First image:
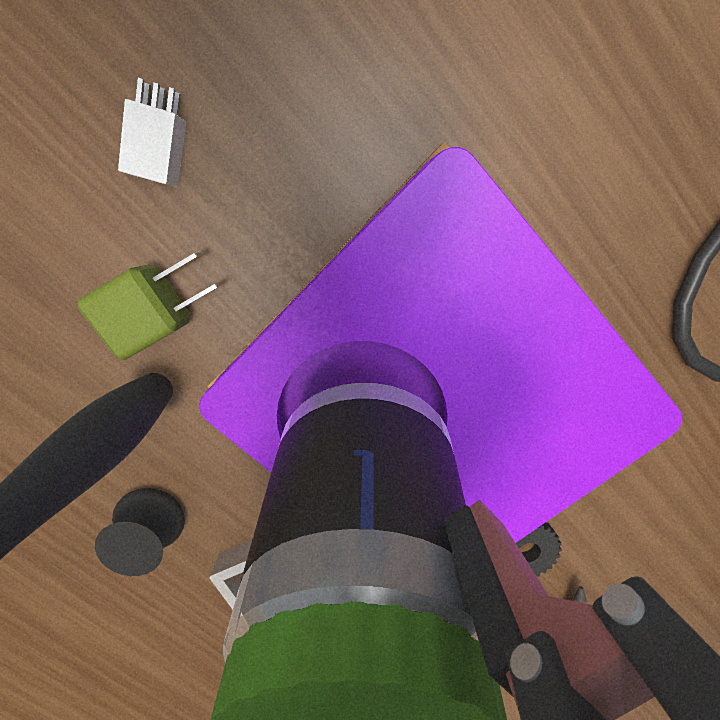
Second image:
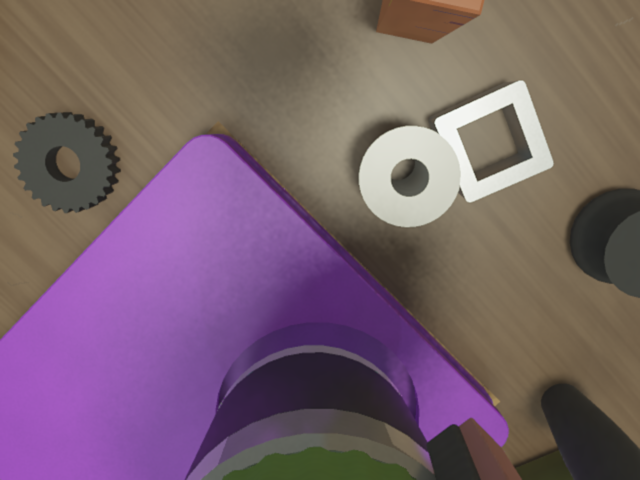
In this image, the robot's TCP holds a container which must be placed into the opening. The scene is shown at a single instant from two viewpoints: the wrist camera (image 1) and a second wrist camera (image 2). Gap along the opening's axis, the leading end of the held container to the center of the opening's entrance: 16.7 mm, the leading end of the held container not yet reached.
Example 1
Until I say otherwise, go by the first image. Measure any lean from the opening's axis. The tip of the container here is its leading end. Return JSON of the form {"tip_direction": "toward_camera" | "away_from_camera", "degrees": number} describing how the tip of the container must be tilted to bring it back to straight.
{"tip_direction": "away_from_camera", "degrees": 11}
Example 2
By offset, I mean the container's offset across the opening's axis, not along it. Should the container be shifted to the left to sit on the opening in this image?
Yes
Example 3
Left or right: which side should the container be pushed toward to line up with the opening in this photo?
left
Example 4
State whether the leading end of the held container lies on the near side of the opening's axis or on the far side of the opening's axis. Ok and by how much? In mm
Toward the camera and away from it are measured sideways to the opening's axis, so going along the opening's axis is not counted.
far side, 2 mm
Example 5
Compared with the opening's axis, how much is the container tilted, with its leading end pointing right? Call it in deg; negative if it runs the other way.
1
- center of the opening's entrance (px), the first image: x=361, y=422
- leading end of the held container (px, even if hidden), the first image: x=365, y=449
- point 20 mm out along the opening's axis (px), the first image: x=361, y=450
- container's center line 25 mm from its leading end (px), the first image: x=364, y=506
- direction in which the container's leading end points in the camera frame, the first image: [0.03, -0.51, 0.86]
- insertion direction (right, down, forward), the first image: [0.01, -0.34, 0.94]
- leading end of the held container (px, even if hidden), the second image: x=313, y=443
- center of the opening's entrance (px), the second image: x=317, y=418
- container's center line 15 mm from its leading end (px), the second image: x=314, y=466
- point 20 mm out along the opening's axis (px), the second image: x=317, y=455
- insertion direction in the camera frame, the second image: [-0.01, -0.21, 0.98]
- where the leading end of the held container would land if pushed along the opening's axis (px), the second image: x=313, y=413
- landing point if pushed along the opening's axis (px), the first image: x=365, y=426
